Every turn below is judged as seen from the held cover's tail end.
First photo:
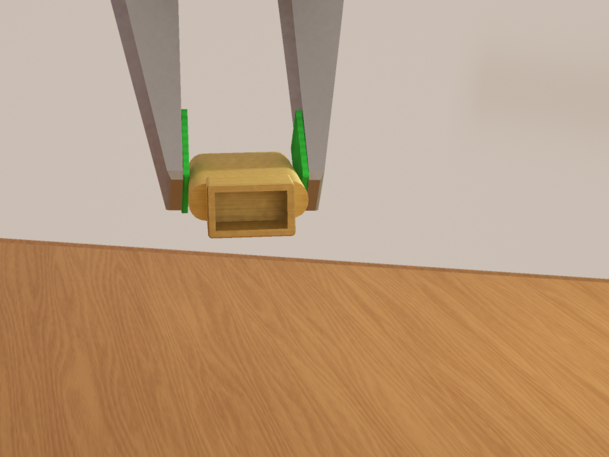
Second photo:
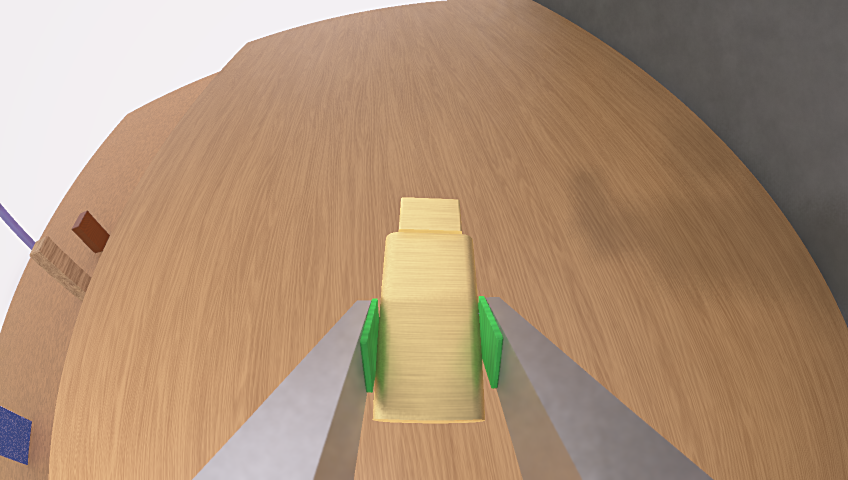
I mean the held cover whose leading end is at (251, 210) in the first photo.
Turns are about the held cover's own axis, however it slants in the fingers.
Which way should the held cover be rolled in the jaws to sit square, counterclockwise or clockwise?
Counterclockwise

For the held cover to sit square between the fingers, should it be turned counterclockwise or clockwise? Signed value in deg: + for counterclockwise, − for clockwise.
2
